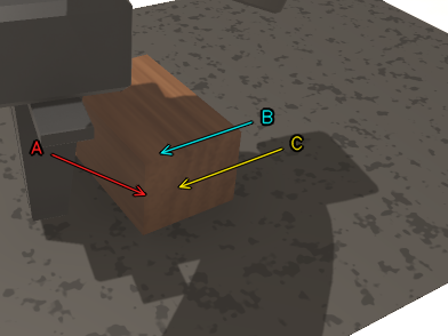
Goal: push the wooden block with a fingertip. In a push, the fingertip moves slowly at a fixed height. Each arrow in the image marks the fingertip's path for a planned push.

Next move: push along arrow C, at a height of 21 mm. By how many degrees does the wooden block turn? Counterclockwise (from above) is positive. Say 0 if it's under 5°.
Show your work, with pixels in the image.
The push goes from [282, 148] to [180, 186].
In the image, it goes mostly left.
The center of mass is at [145, 136].
The push's line passes below the center of mass.
Pushing left, below the center of mass, turns it clockwise.
Answer: -35
